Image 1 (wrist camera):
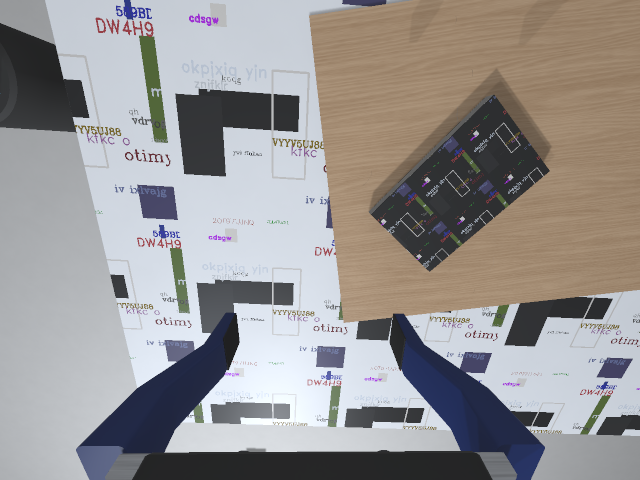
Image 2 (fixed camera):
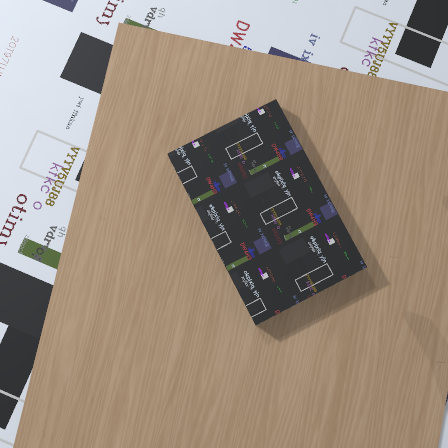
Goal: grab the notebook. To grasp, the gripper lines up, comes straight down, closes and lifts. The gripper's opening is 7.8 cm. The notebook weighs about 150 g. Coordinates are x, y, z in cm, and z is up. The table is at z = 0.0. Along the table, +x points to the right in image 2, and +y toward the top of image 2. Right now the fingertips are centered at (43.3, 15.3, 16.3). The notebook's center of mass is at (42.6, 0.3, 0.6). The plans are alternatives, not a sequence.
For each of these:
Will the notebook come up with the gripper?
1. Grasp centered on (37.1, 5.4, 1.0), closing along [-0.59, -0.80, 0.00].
No.
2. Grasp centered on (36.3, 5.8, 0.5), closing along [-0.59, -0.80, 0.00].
No.
